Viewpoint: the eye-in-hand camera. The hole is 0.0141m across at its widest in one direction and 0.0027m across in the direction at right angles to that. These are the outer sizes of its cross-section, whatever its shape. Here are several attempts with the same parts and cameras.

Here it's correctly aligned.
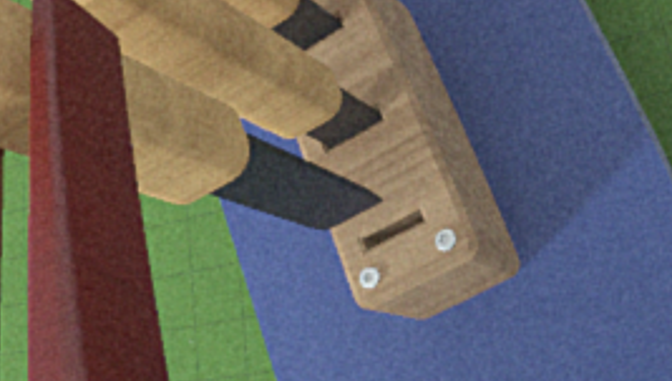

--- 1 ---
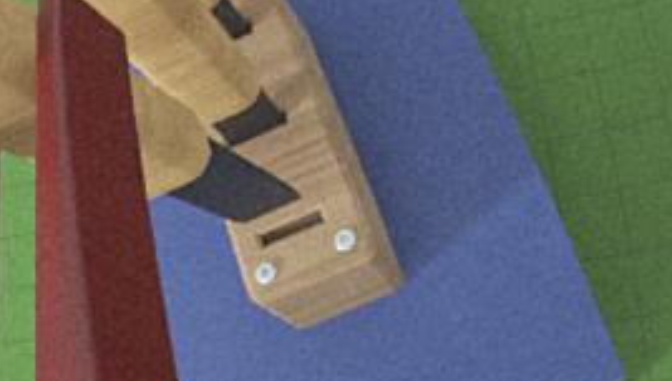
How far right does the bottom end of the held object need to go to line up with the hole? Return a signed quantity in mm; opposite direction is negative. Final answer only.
0
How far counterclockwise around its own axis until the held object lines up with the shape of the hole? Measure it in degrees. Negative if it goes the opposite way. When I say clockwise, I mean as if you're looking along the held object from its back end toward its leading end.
0
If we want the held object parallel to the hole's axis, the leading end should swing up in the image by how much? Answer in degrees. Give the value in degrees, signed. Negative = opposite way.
-6
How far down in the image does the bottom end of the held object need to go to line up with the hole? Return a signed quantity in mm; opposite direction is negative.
0
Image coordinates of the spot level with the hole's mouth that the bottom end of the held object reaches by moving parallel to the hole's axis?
(291, 226)
